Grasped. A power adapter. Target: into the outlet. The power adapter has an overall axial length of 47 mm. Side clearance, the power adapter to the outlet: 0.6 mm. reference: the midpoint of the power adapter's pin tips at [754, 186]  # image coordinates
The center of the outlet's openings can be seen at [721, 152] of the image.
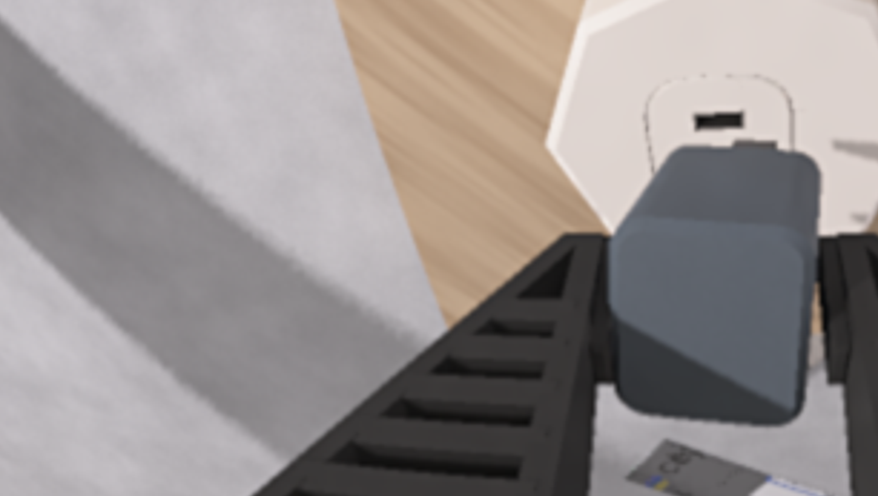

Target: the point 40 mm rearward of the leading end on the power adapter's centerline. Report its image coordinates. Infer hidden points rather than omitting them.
[717, 302]
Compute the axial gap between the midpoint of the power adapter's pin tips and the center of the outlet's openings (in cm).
1.7 cm
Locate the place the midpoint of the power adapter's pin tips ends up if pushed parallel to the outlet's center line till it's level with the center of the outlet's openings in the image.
[751, 121]
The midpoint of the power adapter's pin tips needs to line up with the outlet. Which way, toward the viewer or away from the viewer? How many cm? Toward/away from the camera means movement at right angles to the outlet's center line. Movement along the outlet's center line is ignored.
Away, 0.6 cm
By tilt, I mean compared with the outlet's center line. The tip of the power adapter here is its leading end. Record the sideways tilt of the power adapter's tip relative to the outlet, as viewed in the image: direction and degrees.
Right, 7°
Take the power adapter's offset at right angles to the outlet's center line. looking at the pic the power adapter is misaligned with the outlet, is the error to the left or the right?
to the right
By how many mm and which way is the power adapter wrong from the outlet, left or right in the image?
5 mm right
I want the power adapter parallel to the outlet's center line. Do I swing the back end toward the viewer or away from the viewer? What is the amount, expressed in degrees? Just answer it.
Away, 21 degrees
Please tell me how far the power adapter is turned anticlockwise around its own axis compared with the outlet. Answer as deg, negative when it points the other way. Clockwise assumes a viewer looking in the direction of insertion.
-4
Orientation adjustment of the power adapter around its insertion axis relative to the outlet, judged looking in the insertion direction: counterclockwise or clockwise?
counterclockwise
